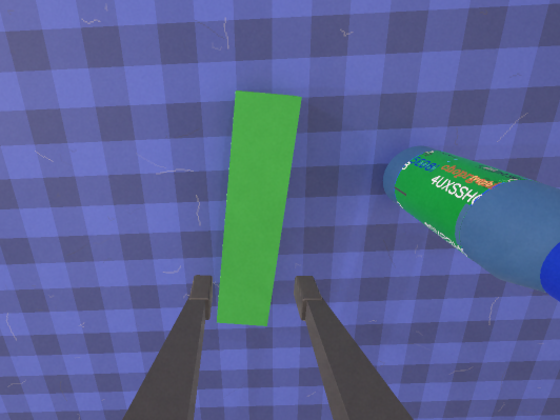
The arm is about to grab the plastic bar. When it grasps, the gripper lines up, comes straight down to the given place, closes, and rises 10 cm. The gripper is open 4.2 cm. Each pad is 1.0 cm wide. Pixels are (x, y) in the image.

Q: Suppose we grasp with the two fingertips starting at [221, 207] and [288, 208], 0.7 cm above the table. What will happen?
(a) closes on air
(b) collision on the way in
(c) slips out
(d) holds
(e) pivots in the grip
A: d
